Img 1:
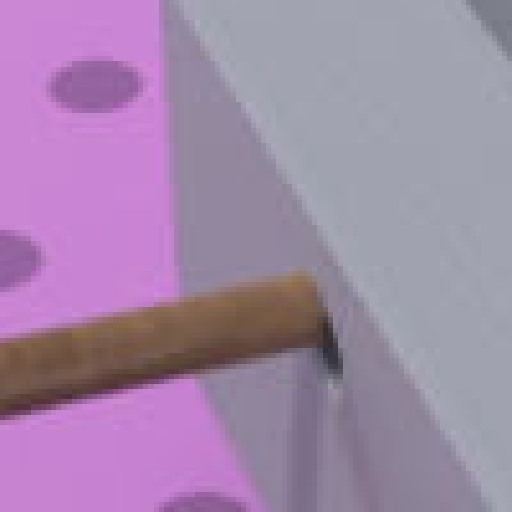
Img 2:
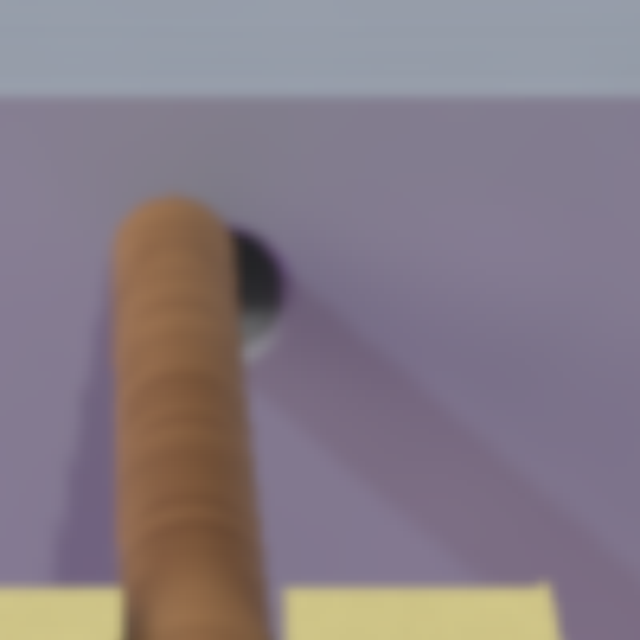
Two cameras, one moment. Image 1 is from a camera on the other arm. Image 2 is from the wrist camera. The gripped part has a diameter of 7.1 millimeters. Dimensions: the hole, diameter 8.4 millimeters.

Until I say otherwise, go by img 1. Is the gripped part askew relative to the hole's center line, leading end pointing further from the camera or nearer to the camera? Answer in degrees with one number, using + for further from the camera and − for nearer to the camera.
3

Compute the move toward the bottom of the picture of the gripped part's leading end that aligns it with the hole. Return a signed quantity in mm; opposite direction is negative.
4.2

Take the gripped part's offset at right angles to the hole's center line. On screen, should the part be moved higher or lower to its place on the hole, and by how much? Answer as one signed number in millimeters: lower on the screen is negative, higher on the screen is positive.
-4.2 mm

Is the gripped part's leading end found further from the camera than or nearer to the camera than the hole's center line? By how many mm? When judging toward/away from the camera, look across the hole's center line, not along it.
nearer, 0.3 mm
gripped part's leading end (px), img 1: [312, 307]
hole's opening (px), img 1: [325, 351]
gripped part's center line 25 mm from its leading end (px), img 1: [52, 367]
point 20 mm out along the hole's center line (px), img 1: [118, 402]
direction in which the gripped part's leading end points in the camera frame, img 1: [0.90, -0.24, 0.36]
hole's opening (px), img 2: [215, 296]
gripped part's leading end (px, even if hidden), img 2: [172, 248]
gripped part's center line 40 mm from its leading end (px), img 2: [193, 594]
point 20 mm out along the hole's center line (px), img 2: [217, 467]
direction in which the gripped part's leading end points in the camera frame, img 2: [-0.05, -0.40, 0.91]
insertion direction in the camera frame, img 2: [-0.02, -0.44, 0.90]
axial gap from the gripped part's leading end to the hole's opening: 0.3 mm
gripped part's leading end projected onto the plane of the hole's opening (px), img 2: [172, 246]
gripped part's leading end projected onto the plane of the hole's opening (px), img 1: [315, 307]

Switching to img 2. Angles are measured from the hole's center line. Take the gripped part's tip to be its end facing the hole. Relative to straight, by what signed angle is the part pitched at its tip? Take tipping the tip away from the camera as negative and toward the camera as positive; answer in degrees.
-2°

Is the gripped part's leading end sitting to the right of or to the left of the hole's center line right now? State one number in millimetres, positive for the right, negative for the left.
-2.6

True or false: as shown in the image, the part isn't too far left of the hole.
False
